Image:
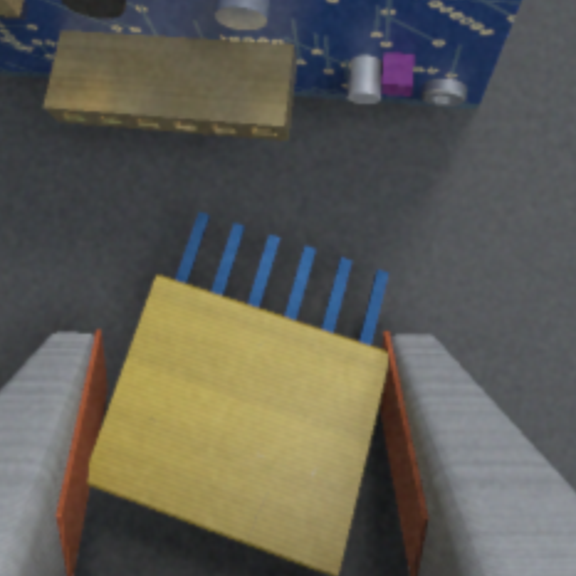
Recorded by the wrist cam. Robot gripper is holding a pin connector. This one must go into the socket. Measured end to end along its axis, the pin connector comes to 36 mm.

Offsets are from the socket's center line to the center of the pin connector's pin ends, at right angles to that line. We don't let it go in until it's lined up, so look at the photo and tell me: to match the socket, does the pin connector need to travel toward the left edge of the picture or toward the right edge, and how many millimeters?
Toward the left edge, 19 mm

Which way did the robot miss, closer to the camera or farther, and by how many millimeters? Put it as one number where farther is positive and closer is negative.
+11 mm

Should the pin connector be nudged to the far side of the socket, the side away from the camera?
No

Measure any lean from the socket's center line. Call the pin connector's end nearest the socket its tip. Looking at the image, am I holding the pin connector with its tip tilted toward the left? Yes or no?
No

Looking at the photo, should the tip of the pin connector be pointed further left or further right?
It should be pointed further left.
